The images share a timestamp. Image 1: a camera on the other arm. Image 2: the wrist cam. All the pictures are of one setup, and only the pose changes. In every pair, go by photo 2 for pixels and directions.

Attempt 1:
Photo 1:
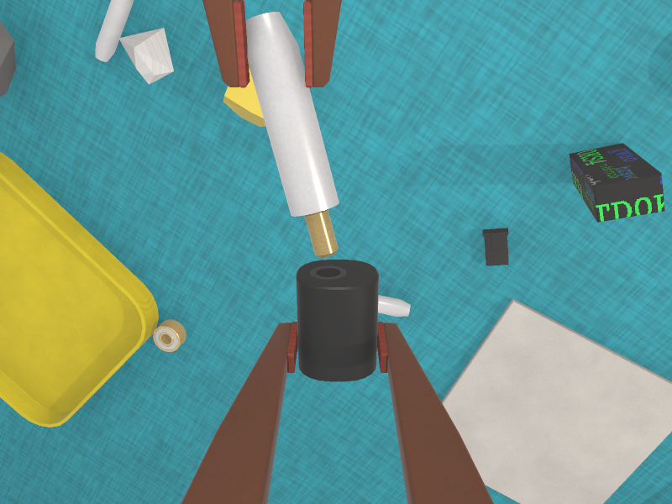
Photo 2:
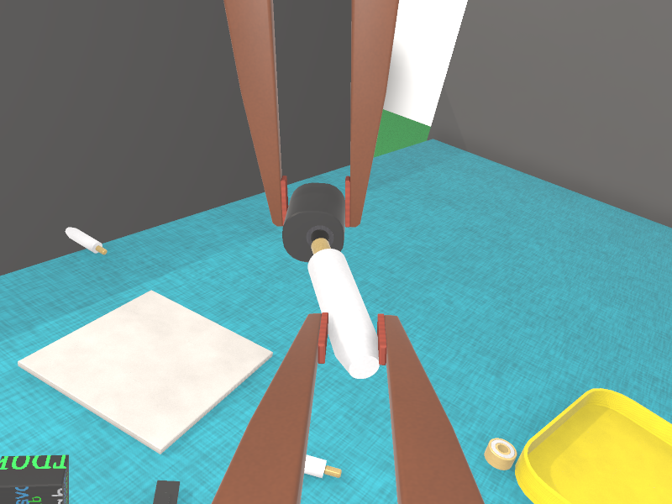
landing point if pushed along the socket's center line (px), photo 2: (320, 237)
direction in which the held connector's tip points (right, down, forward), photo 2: [-0.22, -0.56, 0.80]
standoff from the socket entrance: 4.4 mm

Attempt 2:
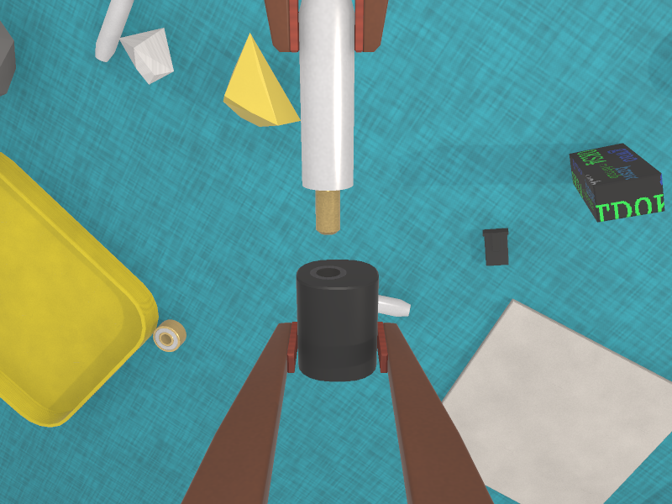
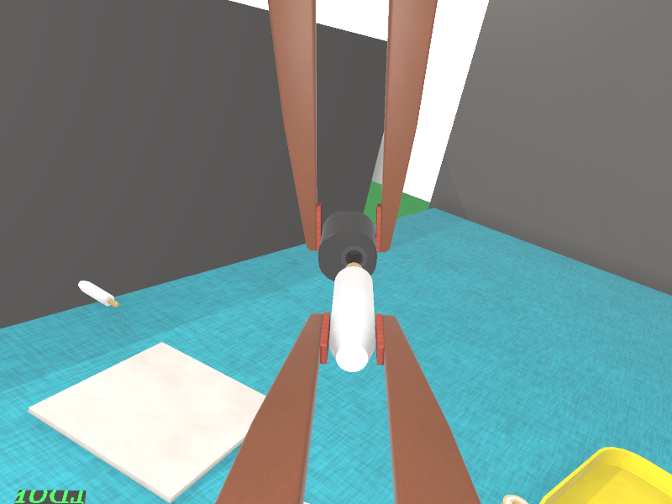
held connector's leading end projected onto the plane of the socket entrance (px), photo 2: (354, 258)
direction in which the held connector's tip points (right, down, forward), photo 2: [0.03, -0.36, 0.93]
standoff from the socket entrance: 9.8 mm

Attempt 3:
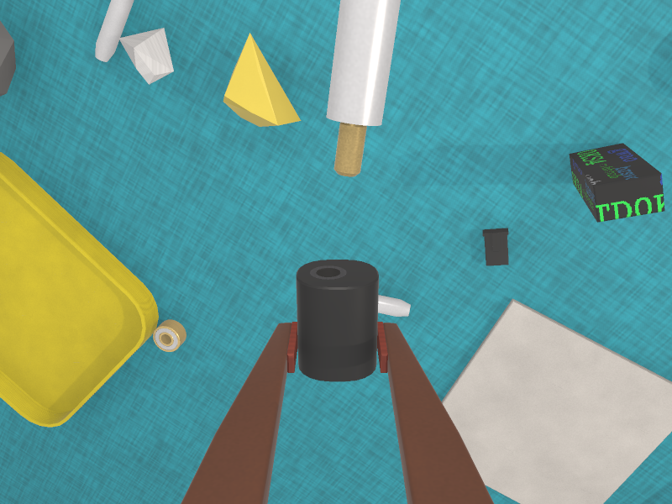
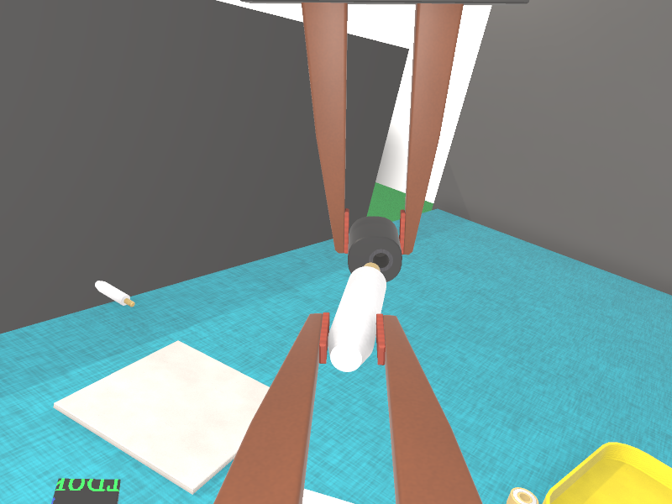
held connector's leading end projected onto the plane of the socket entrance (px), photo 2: (370, 243)
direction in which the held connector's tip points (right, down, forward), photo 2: [0.16, -0.36, 0.92]
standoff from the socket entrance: 24.5 mm

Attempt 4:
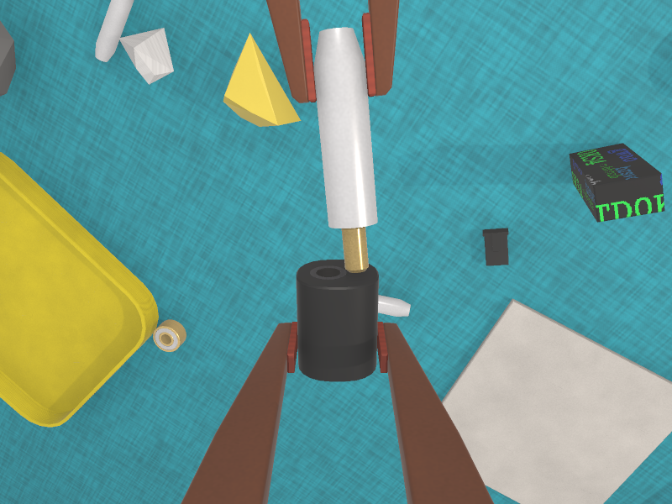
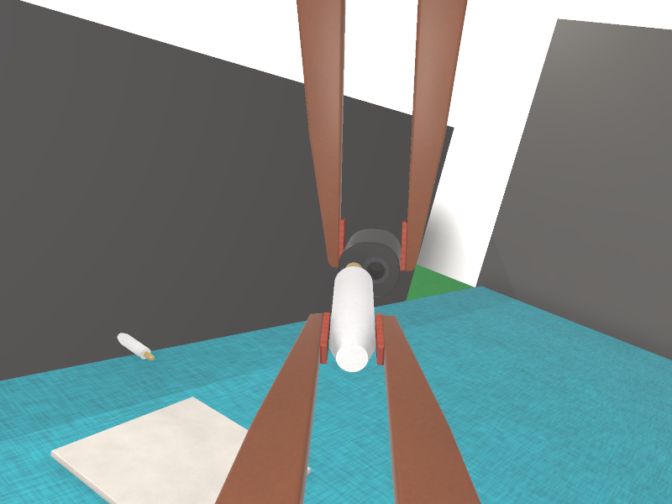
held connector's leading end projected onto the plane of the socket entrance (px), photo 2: (354, 269)
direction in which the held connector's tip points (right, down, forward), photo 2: [0.03, -0.36, 0.93]
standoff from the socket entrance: 0.5 mm
